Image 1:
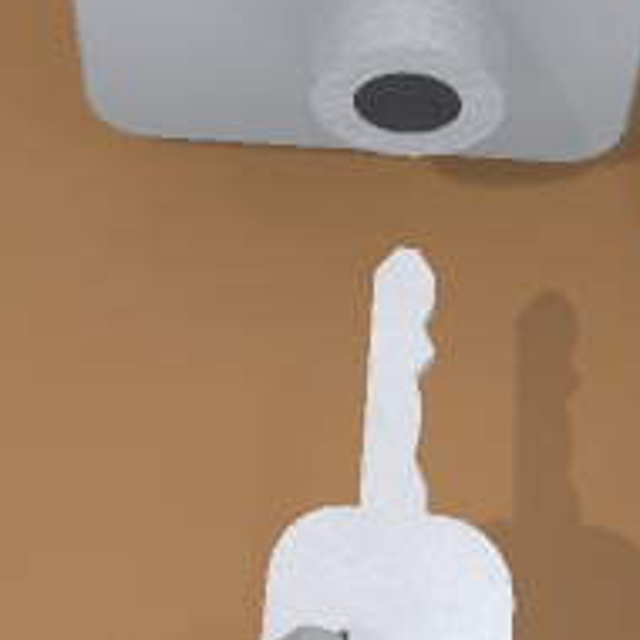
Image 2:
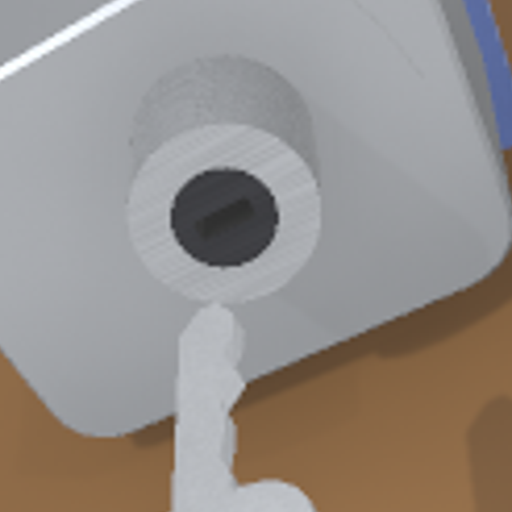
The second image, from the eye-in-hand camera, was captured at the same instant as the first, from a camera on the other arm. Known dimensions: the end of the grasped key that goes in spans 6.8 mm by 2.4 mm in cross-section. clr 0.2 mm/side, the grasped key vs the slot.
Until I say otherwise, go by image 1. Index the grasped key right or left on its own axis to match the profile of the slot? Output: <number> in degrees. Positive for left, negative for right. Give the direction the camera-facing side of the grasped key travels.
0

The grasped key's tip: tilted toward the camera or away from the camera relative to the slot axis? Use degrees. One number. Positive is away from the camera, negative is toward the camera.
0

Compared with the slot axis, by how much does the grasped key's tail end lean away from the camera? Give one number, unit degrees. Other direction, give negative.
0

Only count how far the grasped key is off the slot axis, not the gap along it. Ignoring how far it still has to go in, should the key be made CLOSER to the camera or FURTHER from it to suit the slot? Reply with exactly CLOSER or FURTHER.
FURTHER
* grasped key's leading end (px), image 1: (407, 254)
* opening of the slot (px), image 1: (407, 103)
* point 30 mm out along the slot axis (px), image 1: (401, 341)
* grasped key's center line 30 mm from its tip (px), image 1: (392, 528)
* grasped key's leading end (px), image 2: (213, 314)
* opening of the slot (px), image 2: (224, 219)
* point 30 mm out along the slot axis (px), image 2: (228, 393)
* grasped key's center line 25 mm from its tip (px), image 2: (209, 484)
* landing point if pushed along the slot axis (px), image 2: (211, 190)
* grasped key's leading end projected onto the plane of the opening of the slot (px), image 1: (411, 85)

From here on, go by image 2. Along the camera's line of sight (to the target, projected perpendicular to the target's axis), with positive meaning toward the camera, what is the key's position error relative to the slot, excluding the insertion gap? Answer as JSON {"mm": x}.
{"mm": 4}

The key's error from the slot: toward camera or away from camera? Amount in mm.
Toward camera, 4 mm.
